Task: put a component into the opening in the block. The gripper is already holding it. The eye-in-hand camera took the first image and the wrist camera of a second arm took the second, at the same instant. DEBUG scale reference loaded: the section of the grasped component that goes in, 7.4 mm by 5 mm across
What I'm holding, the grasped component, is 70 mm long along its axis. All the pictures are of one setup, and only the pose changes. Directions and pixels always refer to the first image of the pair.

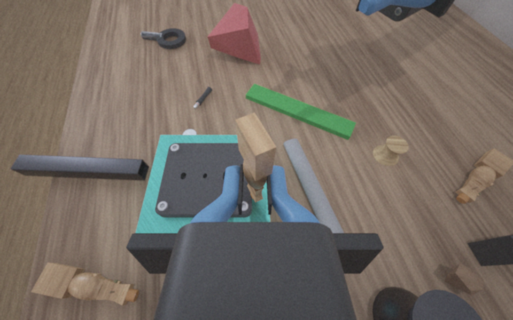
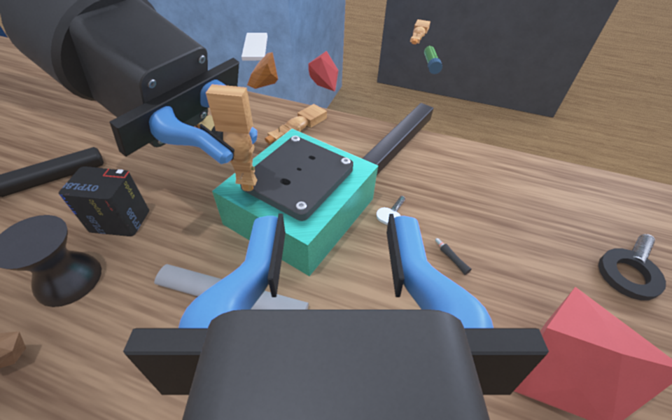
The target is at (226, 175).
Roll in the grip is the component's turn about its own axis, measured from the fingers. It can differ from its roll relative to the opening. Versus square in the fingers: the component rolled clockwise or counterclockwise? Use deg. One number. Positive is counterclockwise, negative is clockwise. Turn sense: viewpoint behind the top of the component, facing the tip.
26
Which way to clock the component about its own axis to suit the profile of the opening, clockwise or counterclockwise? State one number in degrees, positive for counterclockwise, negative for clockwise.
-26
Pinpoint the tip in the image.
(254, 195)

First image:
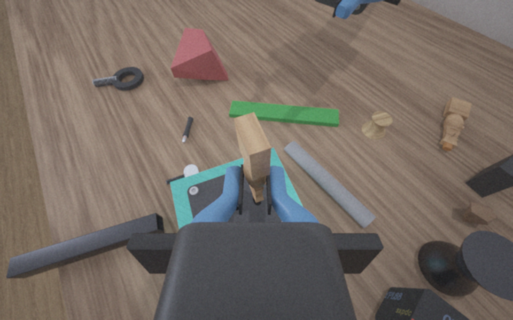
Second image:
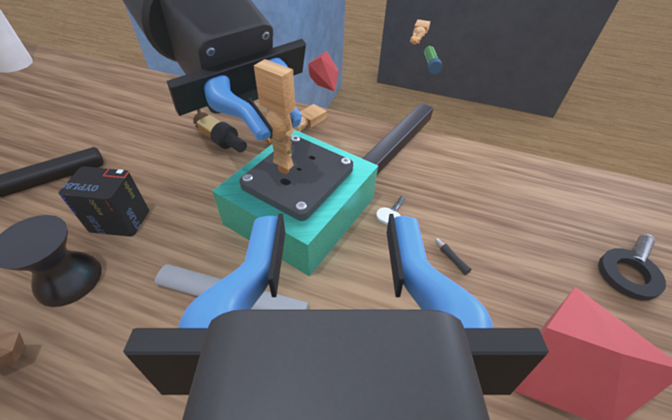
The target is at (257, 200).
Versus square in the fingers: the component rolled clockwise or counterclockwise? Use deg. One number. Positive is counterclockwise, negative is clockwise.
20
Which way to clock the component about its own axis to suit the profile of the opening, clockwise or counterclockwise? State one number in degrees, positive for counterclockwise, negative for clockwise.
0
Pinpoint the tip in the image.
(256, 195)

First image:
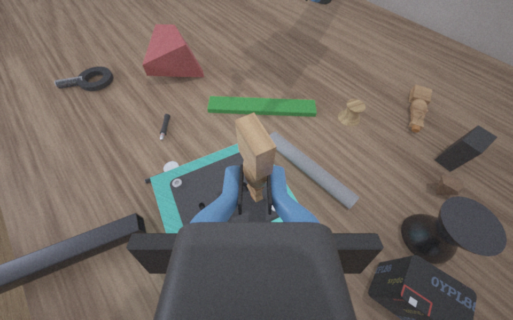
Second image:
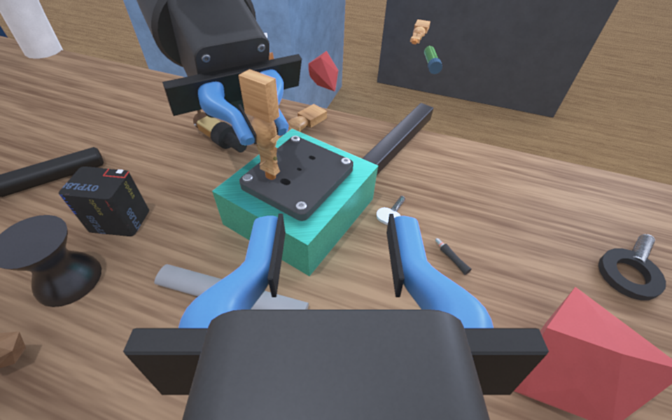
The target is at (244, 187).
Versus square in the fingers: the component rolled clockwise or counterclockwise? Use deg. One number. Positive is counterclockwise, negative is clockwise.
27
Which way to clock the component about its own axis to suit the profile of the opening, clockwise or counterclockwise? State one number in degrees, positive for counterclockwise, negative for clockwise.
0
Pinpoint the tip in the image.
(254, 195)

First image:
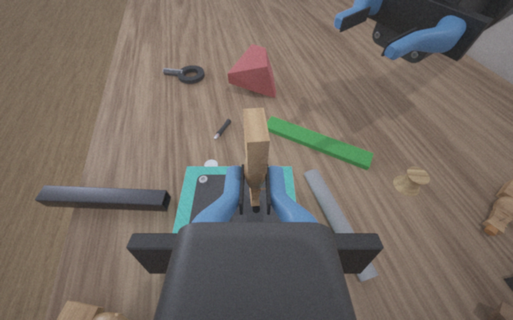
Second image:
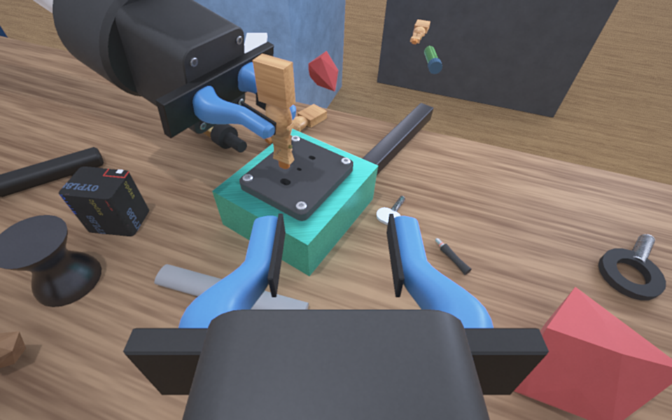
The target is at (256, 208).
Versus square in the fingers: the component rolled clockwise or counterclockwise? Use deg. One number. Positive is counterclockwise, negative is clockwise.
6
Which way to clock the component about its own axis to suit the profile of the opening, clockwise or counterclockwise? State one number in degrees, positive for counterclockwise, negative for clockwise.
-6
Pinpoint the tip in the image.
(254, 200)

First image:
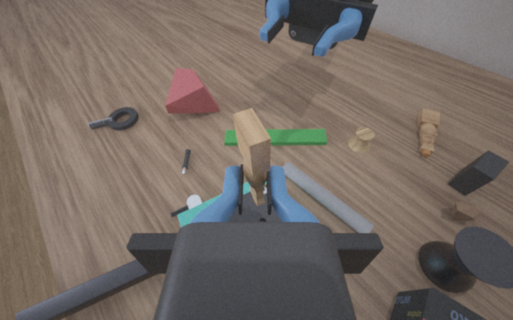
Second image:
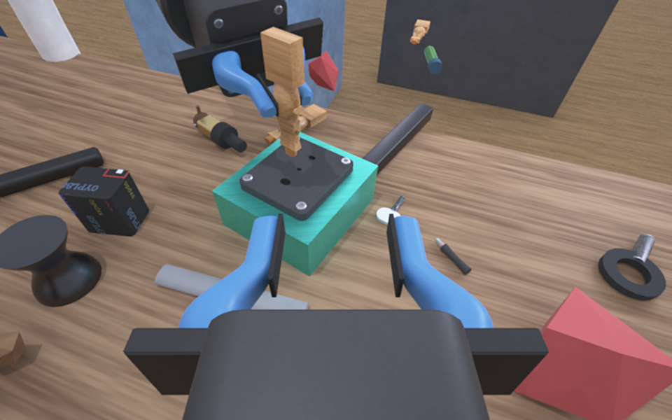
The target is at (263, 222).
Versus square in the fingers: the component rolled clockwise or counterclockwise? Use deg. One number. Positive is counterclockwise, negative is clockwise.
23
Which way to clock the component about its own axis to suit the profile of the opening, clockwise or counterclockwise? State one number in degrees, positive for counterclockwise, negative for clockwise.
4
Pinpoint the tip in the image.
(257, 199)
